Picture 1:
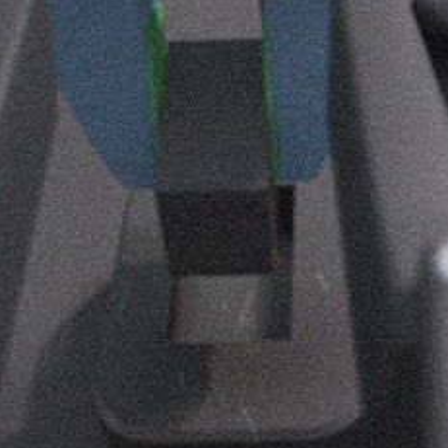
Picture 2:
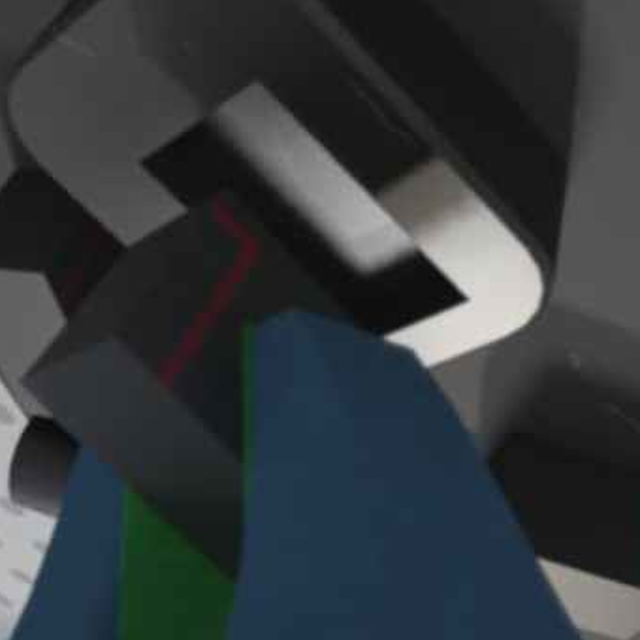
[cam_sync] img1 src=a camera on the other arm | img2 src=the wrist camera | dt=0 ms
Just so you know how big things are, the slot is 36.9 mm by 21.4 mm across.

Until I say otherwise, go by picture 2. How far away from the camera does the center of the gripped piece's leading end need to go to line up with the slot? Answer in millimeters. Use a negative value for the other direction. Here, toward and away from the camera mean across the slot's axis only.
-1
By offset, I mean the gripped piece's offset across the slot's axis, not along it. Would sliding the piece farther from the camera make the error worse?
Yes
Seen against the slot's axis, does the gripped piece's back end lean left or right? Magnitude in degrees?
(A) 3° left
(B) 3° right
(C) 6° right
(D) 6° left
D
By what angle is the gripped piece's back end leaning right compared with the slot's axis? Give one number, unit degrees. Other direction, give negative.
-6
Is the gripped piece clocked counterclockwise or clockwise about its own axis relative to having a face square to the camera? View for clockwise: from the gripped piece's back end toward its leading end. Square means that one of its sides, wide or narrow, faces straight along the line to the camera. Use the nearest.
clockwise
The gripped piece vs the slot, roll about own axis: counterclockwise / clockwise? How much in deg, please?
1° counterclockwise
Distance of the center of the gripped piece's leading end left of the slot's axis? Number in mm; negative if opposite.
-1
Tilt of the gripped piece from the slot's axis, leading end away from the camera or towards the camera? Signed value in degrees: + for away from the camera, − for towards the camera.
1
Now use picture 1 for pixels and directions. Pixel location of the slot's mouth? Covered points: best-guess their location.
(234, 259)
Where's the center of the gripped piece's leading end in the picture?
(225, 197)
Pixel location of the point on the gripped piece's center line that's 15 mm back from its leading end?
(218, 140)
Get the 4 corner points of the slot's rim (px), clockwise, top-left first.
(184, 188), (296, 183), (290, 340), (165, 343)
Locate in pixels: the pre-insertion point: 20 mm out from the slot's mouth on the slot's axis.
(220, 179)
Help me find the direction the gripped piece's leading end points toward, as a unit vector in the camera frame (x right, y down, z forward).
[0.08, 0.71, 0.70]
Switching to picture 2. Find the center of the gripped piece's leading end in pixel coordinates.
(278, 327)
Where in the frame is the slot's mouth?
(303, 232)
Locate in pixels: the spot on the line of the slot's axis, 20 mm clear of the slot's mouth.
(249, 359)
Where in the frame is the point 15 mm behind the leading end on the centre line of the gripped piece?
(218, 426)
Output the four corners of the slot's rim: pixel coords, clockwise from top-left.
(137, 162), (257, 81), (471, 300), (341, 355)
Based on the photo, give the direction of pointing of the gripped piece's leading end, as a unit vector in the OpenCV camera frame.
[0.39, -0.48, 0.79]
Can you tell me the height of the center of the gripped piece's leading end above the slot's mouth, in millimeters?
14
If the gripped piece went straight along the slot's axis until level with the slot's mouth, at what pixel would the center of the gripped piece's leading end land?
(313, 242)
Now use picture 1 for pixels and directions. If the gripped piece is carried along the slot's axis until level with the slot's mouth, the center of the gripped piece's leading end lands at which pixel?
(235, 252)
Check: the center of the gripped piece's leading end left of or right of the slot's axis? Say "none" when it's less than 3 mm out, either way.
none
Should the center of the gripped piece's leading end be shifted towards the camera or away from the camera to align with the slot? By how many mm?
2 mm towards
